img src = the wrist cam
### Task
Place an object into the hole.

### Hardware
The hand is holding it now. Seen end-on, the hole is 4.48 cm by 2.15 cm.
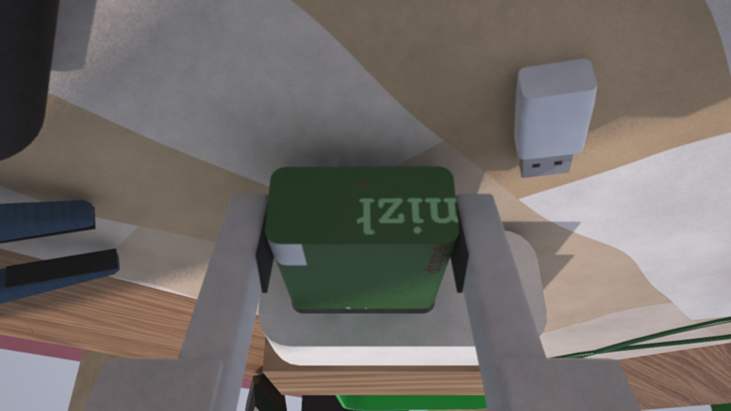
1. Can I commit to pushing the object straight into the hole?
Yes. It's lined up and straight, so push it straight in.
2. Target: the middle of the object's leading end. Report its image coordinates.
(363, 276)
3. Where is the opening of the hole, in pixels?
(363, 280)
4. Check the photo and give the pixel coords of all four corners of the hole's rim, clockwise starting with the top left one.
(294, 249), (431, 249), (436, 313), (290, 313)
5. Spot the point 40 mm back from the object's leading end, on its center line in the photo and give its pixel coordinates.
(362, 217)
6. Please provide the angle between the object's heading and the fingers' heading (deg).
67°
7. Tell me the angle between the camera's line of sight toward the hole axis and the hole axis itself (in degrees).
20°
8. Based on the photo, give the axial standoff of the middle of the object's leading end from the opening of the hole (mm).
3 mm
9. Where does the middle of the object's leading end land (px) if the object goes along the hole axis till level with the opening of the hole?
(363, 280)
